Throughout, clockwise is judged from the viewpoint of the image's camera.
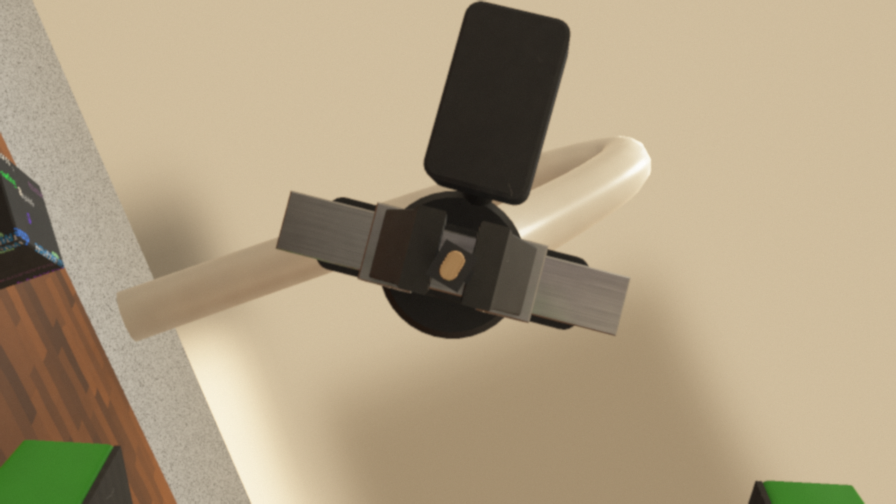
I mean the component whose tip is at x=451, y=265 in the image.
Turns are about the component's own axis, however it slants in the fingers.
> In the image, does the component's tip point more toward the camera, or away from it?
toward
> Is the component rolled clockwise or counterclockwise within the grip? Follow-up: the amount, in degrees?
clockwise, 16.3°
